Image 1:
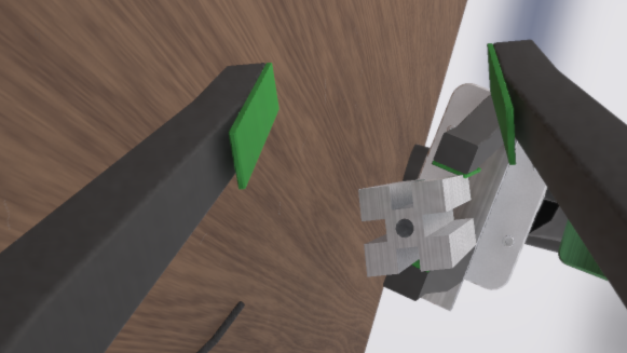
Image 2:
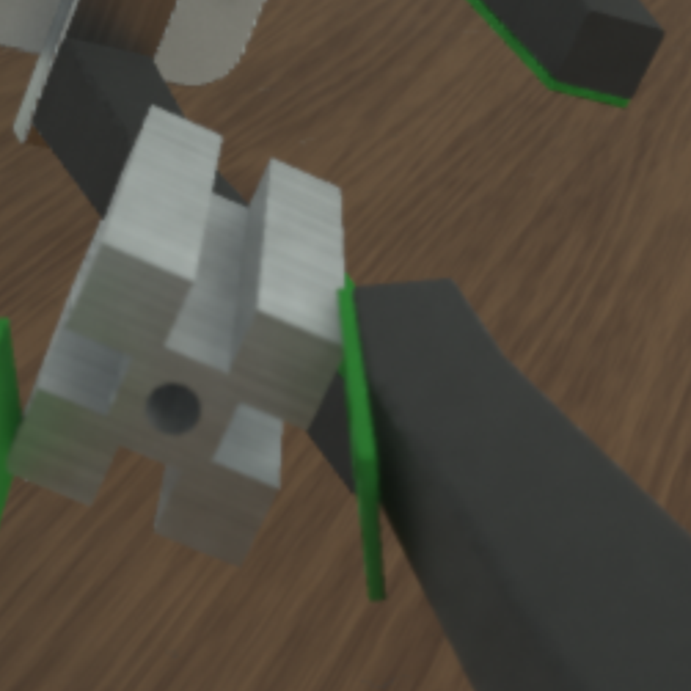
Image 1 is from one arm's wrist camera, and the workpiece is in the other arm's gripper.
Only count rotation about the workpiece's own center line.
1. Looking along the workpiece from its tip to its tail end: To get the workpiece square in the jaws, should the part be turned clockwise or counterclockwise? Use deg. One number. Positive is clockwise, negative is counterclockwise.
29
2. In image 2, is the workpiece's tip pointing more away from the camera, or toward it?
Away
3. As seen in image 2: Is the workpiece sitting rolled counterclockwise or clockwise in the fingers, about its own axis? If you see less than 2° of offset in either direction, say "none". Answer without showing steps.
Clockwise
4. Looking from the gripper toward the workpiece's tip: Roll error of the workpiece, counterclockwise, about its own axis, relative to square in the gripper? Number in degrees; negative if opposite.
-29
